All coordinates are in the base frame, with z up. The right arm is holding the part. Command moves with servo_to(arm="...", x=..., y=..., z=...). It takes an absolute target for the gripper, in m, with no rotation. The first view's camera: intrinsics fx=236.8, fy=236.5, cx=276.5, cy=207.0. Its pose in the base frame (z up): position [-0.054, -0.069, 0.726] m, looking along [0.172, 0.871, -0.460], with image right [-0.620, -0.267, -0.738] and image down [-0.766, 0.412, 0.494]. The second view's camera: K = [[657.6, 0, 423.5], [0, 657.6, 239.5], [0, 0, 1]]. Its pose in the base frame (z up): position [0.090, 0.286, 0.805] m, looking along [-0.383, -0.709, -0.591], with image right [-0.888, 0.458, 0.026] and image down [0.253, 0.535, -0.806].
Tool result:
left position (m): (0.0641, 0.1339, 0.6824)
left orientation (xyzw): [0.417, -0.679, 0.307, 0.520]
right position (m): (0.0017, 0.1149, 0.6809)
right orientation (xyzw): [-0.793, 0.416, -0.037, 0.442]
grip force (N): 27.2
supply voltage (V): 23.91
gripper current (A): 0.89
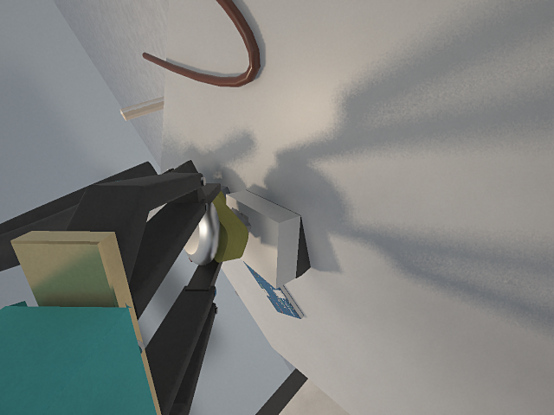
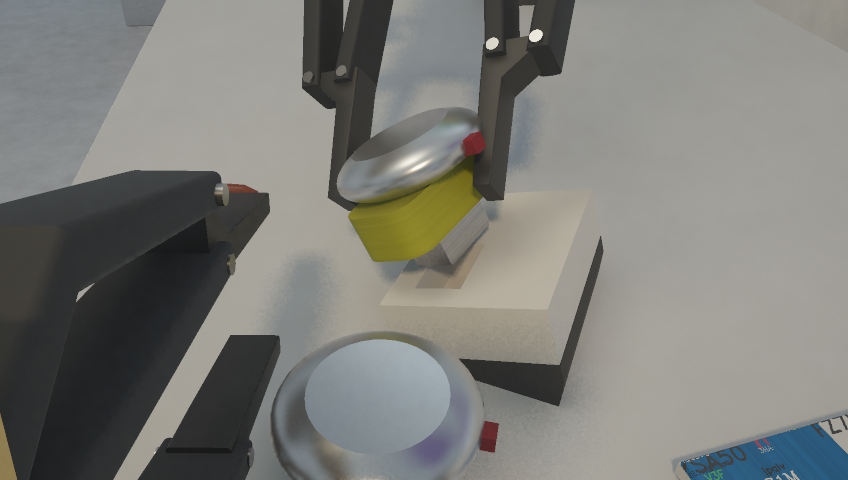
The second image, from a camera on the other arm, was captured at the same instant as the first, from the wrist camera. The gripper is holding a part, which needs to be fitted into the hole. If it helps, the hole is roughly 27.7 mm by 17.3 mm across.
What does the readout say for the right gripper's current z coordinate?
0.6809
